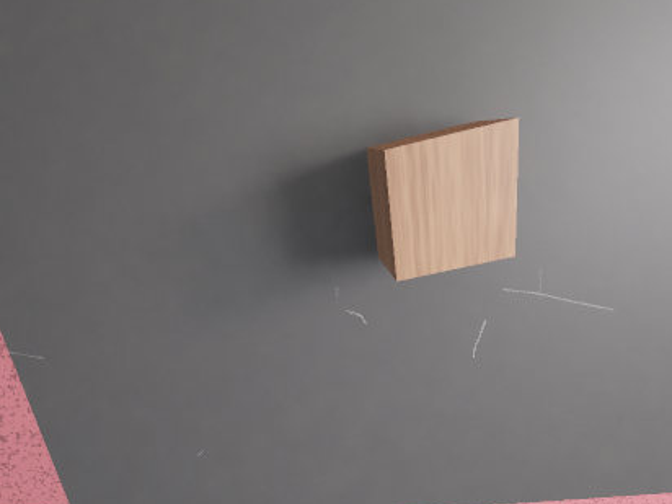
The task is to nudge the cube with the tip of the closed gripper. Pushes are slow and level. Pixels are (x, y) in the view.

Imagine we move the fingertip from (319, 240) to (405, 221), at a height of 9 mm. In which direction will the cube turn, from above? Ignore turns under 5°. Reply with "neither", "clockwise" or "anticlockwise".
anticlockwise
